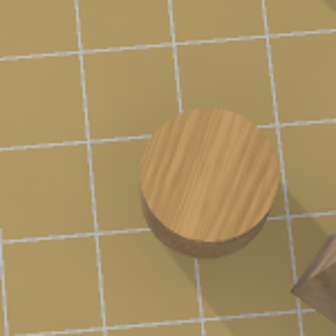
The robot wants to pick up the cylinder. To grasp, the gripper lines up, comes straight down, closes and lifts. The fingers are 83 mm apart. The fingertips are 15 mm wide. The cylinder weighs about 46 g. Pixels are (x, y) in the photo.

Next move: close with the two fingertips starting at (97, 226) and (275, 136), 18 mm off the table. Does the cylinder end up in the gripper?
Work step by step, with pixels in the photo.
Way in: clear.
The fingers overlap it by 13 mm from their tips.
Width at the pads: 55 mm
Once gripped, the pads press on it head-on.
Weight: about 46 g
Center of mass: (207, 184), 5 mm horizontally from the middle of where it's gripped
The pads can hold that.
Answer: Yes
